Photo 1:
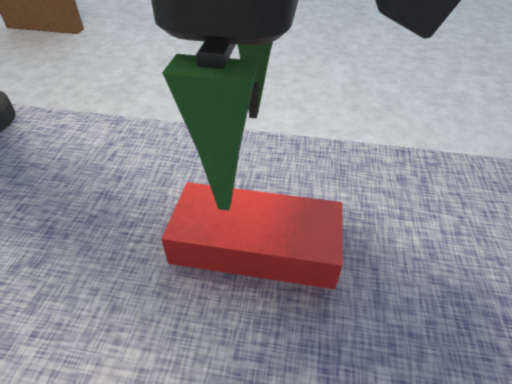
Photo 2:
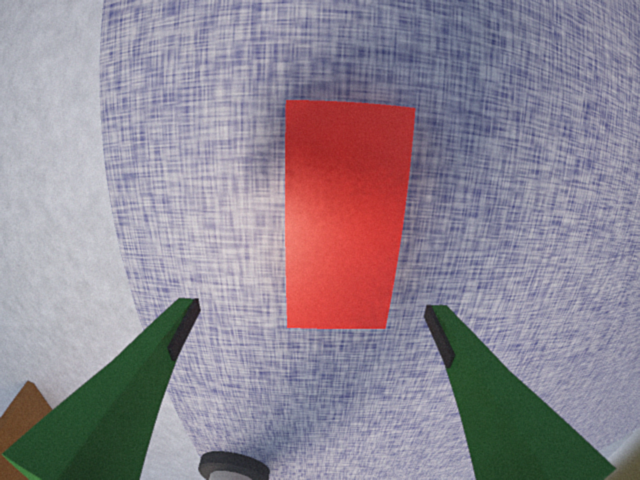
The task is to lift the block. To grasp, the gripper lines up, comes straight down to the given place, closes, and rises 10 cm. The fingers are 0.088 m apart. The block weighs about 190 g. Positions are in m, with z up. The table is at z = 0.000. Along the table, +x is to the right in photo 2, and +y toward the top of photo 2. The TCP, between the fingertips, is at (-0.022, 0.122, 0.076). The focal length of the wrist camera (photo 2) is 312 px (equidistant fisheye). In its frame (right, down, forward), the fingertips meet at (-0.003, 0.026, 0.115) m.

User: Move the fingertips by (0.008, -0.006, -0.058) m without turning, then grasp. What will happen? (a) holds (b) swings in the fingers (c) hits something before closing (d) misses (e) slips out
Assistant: a

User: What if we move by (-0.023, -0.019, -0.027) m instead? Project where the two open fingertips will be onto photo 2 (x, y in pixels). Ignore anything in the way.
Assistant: (183, 301) and (357, 310)

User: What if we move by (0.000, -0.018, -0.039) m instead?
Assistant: (229, 289) and (398, 294)

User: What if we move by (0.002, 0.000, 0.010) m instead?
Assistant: (197, 319) and (436, 325)

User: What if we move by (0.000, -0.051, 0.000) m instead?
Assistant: (223, 388) and (404, 392)

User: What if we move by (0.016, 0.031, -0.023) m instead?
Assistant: (243, 209) and (453, 216)

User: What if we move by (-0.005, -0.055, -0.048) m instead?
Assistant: (234, 332) and (378, 336)

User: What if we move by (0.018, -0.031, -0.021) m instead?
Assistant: (261, 331) and (435, 331)
